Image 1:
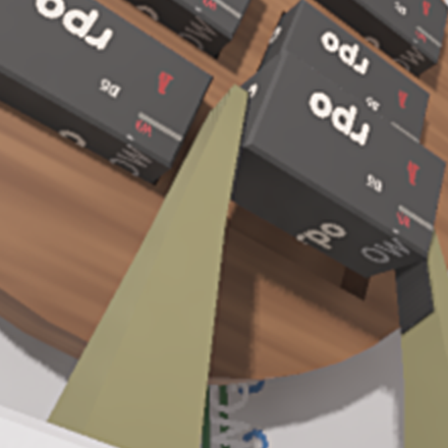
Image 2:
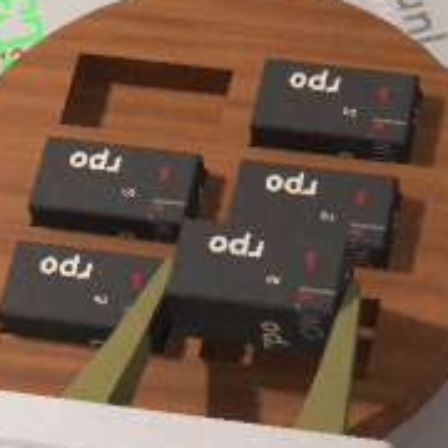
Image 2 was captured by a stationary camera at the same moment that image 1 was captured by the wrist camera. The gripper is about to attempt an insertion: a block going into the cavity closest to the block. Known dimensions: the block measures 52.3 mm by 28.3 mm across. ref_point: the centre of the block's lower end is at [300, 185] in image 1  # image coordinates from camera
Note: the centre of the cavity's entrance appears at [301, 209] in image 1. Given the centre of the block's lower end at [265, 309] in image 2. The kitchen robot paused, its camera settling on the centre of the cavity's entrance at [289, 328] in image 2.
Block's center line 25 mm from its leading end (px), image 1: [358, 154]
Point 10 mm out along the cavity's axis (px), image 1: [322, 198]
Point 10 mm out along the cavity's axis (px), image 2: [287, 311]
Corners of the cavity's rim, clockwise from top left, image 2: [216, 278], [381, 299], [364, 380], [197, 358]
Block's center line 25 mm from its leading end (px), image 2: [257, 265]
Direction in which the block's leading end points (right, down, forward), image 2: [0.04, 0.40, 0.91]
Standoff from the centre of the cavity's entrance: 10 mm
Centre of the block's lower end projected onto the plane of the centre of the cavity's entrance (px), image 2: [268, 325]
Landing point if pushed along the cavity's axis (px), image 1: [281, 196]
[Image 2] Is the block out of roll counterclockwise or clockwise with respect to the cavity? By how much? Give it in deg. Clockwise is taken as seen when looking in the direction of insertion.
0°
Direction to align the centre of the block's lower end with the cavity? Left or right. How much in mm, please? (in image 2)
Right, 7 mm
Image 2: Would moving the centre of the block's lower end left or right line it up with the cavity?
Right
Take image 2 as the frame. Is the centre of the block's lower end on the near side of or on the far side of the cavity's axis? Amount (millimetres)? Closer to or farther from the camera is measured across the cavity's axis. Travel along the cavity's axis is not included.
Far side, 2 mm
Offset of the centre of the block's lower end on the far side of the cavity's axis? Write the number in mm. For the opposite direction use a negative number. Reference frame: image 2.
2
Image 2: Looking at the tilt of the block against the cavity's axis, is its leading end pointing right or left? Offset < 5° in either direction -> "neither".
neither
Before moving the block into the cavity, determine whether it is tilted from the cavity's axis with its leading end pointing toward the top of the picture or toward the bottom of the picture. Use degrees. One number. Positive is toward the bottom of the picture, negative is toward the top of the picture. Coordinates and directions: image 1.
0
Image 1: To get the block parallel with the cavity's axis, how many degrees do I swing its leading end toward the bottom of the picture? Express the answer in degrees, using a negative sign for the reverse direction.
0
